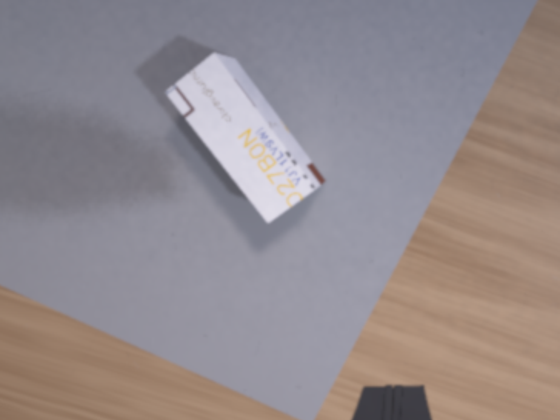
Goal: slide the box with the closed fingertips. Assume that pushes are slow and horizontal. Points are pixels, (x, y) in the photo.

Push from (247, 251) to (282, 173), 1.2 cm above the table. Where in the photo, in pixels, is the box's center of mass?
(251, 139)

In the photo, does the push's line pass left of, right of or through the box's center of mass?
Right of it

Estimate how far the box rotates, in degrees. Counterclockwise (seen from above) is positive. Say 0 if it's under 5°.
32
